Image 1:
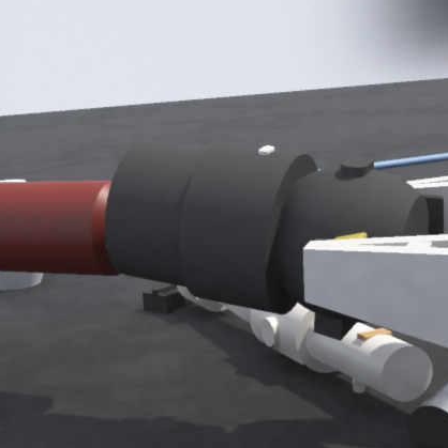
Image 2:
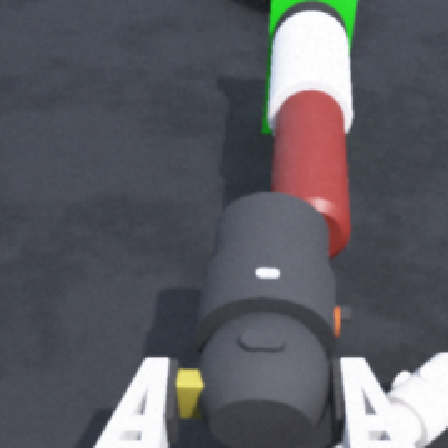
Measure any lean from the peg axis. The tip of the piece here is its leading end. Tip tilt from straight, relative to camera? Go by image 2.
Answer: 8° toward the camera.

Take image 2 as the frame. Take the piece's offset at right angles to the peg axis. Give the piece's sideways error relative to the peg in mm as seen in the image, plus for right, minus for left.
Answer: -9 mm

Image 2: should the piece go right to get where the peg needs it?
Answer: yes

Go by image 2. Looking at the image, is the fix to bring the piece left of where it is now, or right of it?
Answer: The fix is to bring it right.

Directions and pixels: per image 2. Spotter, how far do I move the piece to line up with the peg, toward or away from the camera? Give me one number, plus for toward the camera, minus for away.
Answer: -6 mm

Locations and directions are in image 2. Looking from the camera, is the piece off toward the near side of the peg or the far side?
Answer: Near side
